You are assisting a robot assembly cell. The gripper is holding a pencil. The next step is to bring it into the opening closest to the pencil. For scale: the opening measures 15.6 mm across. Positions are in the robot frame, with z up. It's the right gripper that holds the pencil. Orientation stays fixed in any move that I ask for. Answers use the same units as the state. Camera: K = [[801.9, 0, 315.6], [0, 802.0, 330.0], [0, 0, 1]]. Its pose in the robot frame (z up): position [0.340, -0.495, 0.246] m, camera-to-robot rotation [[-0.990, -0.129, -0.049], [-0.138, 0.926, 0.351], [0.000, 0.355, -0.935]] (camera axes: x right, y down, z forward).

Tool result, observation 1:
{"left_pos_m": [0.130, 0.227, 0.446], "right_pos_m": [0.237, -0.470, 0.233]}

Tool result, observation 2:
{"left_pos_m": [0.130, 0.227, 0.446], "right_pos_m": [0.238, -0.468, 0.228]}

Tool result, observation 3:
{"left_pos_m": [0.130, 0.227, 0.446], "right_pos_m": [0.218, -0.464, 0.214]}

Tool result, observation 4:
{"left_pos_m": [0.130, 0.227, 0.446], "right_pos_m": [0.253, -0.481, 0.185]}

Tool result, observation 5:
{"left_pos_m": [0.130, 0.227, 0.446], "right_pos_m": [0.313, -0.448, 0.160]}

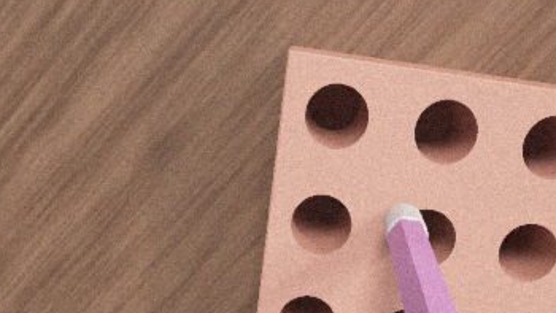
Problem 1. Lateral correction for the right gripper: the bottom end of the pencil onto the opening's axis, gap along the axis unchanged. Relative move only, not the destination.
[-0.007, 0.004, 0.000]
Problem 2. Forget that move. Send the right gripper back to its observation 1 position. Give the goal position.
[0.237, -0.470, 0.233]
